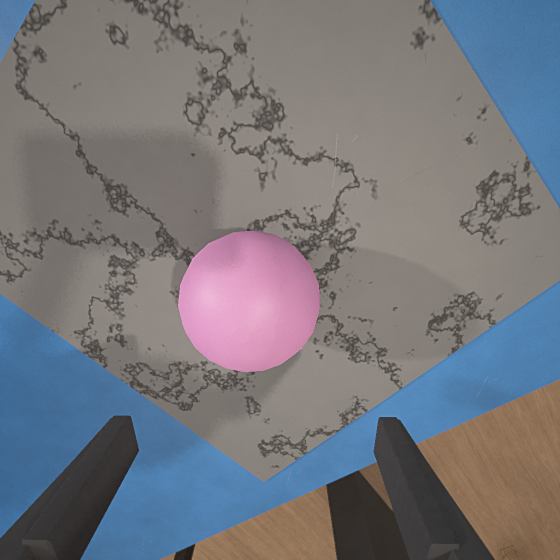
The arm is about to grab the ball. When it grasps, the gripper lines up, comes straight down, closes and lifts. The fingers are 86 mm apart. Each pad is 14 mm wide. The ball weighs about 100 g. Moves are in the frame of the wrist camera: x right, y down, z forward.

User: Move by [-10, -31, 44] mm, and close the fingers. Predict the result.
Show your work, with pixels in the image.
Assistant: Open fingertips: [162, 326] and [326, 327]
Their height above the table: 35 mm
Way in: clear.
The fingers overlap it by 33 mm from their tips.
Width at the pads: 66 mm
Once gripped, the pads press on it about 10° from head-on.
Weight: about 100 g
Center of mass: [251, 299], 15 mm horizontally from the middle of where it's gripped
The pads can hold that.
Answer: It's held firmly, and lifts cleanly.
